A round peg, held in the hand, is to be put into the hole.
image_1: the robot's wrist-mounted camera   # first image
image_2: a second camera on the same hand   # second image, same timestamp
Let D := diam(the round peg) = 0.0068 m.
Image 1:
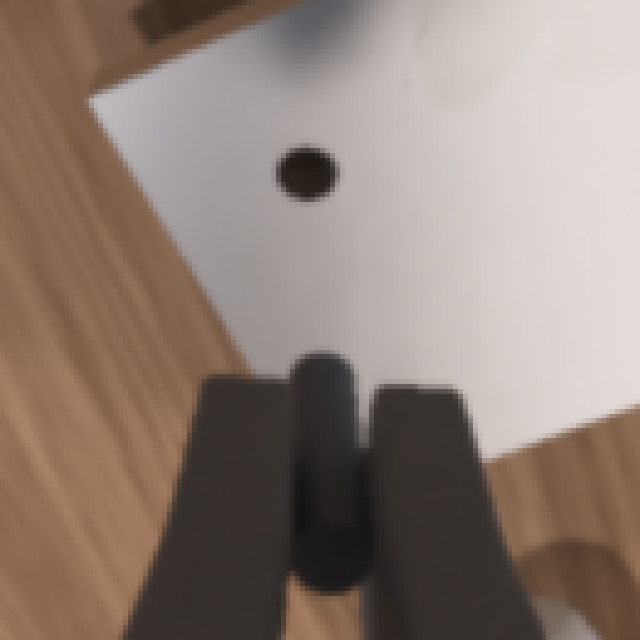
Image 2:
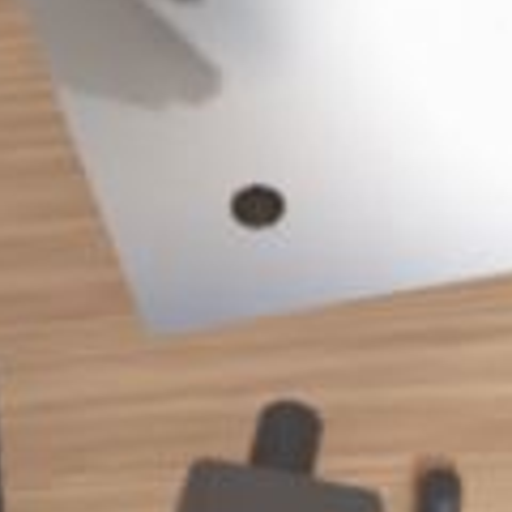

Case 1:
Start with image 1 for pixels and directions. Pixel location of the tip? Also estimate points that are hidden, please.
(322, 383)
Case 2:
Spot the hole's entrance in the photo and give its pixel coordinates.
(307, 174)
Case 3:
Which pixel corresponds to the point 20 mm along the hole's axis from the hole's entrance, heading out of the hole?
(309, 266)
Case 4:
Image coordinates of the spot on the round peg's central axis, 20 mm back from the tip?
(327, 476)
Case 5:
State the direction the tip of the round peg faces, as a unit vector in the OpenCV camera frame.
[0.07, -0.44, 0.90]
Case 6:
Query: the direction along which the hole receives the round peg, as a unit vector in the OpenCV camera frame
[0.06, -0.61, 0.79]
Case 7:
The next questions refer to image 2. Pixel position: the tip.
(290, 424)
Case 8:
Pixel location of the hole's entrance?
(257, 207)
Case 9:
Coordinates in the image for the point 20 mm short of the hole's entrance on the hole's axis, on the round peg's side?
(258, 315)
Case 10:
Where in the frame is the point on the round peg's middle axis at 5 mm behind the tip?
(282, 460)
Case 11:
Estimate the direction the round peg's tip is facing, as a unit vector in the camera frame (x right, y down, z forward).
[0.20, -0.46, 0.87]
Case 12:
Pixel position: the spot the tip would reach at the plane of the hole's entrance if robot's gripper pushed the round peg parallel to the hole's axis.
(284, 204)
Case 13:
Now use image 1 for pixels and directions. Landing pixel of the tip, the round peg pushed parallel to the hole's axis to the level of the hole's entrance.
(317, 198)
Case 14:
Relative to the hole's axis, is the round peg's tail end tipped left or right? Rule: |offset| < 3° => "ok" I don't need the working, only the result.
ok
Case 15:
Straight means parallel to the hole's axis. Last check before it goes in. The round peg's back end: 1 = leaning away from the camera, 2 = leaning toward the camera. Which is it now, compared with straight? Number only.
2
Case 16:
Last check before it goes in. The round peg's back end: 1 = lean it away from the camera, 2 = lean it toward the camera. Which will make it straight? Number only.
1
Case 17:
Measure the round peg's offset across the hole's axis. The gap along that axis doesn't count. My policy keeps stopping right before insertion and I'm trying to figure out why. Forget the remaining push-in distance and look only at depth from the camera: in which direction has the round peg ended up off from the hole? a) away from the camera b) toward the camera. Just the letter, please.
a
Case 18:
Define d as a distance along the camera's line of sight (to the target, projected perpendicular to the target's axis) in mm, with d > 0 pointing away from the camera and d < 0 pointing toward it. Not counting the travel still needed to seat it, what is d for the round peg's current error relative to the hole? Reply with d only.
3.2
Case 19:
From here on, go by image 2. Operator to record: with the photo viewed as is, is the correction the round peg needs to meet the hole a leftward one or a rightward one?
Leftward
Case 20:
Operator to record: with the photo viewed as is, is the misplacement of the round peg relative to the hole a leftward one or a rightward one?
Rightward
